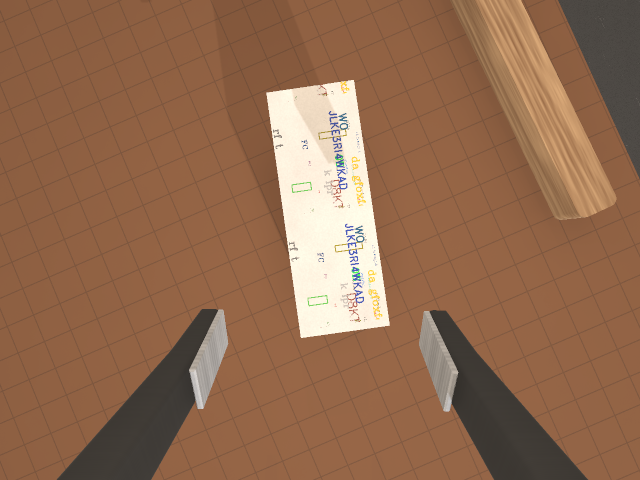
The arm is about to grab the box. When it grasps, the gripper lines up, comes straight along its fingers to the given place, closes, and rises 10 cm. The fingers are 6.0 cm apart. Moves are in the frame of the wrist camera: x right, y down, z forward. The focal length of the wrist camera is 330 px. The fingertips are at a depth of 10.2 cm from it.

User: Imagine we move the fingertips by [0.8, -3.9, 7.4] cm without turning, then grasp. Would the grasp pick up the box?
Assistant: Yes.
